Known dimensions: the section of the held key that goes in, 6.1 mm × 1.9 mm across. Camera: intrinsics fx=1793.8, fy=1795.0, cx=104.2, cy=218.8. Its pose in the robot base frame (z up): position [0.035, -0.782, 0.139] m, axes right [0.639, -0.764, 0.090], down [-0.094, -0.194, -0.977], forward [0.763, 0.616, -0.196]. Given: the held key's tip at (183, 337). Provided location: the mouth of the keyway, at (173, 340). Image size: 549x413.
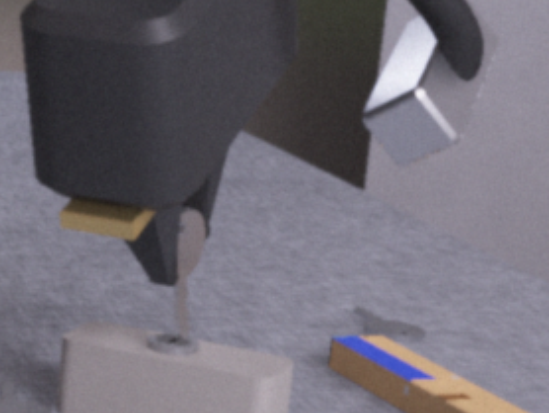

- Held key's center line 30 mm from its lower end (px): (179, 262)
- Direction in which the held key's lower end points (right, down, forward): [0.06, 0.85, 0.52]
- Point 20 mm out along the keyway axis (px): (179, 284)
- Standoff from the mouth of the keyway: 2.1 mm
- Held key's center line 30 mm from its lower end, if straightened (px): (192, 251)
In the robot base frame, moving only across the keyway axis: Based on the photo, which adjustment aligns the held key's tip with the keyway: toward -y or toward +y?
+y
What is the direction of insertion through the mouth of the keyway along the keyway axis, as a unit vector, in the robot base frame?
[0.00, 0.00, -1.00]
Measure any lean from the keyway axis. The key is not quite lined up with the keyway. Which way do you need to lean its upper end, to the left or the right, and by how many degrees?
To the right, 7°
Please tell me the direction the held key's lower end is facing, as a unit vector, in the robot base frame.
[0.35, 0.11, -0.93]
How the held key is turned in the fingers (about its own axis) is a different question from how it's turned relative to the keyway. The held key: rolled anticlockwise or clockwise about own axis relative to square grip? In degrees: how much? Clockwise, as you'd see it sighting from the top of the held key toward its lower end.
Can't tell exactly from this view: somewhere between 32° clockwise and 19° anticlockwise. I'd look again from closer, or from another side.
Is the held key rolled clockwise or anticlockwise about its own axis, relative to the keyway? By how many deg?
Unclear from this view: probably between 38° clockwise and 14° anticlockwise. I'd look again from closer, or from another side.
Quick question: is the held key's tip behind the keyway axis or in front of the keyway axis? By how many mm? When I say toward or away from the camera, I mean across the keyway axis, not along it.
Unclear from this view: probably between 6.0 mm in front and 5.0 mm behind. I'd look again from closer, or from another side.
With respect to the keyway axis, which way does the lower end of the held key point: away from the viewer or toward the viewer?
Away
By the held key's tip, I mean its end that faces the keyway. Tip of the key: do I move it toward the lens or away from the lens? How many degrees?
Toward the lens, 21°
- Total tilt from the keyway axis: 22°
